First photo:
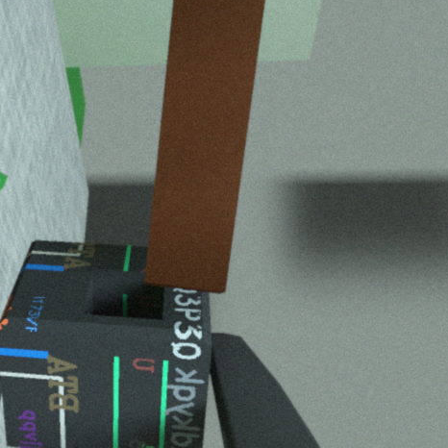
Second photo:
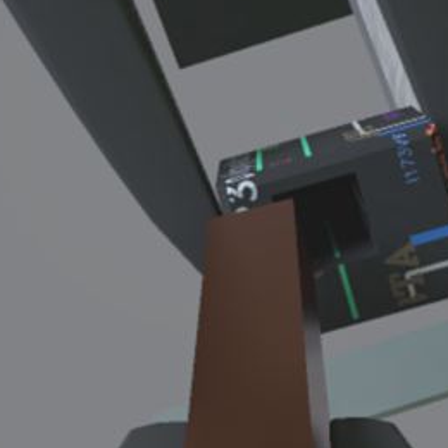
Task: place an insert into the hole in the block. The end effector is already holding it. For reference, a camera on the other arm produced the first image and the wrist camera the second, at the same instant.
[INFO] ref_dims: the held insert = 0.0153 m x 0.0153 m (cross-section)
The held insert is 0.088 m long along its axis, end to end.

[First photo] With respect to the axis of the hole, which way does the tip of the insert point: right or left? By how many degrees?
3 degrees left
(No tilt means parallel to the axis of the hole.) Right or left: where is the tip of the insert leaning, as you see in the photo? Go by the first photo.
left
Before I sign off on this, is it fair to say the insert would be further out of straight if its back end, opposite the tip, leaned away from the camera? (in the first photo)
Yes
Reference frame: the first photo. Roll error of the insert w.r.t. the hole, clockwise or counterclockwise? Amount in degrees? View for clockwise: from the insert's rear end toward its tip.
1 degree clockwise
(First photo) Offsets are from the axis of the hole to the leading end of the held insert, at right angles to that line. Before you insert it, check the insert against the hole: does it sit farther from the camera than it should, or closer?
Closer
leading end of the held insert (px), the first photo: [184, 275]
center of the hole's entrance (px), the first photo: [125, 292]
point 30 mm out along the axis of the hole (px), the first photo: [127, 161]
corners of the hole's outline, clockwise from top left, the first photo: [92, 268], [165, 273], [162, 320], [82, 314]
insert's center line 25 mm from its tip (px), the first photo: [198, 154]
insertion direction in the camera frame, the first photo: [0.00, 0.91, 0.42]
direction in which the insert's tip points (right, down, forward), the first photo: [-0.08, 0.96, 0.25]
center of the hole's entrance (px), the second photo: [325, 224]
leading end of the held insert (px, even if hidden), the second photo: [261, 245]
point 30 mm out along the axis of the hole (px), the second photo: [337, 264]
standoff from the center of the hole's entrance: 6 mm
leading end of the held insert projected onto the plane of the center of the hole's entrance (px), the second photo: [261, 238]
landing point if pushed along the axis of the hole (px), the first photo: [183, 299]
